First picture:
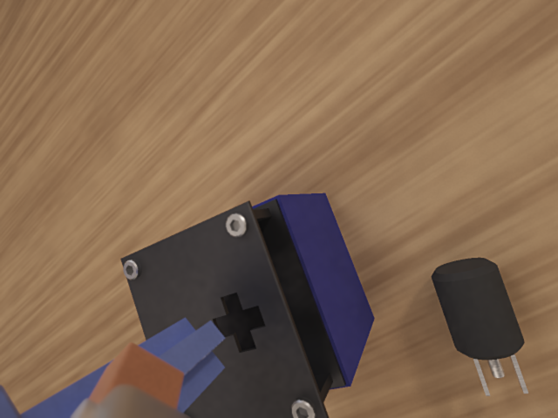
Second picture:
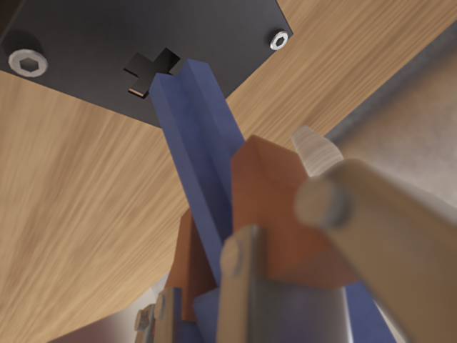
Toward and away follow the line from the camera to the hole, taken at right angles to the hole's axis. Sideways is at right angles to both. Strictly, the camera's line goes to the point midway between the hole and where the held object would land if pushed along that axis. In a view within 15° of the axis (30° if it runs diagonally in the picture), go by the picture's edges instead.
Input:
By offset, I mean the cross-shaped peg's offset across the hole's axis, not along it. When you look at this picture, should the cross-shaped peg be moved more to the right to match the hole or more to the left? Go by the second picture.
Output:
left
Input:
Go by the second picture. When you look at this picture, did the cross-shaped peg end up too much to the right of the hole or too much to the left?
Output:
right
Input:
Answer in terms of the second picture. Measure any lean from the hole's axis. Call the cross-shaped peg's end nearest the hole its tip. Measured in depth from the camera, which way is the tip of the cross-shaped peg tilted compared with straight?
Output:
Toward the camera
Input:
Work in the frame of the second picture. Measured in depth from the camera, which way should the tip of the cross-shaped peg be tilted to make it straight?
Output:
Away from the camera
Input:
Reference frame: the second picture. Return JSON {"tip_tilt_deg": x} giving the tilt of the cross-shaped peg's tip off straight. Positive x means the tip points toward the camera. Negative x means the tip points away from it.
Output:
{"tip_tilt_deg": 3}
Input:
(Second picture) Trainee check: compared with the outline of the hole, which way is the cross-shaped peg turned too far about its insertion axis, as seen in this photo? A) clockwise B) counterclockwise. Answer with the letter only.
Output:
B
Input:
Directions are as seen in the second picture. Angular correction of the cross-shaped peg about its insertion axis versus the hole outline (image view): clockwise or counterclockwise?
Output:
clockwise
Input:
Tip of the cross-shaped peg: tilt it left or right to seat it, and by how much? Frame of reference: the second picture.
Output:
Left by 7°
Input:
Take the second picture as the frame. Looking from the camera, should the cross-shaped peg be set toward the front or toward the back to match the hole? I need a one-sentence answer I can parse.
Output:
It should be set toward the back.
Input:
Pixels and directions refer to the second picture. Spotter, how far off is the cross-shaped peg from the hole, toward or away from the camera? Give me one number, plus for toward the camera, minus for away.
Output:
+3.5 mm
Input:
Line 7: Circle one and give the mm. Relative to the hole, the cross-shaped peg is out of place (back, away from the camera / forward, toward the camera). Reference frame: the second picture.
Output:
Forward, toward the camera, 3.5 mm
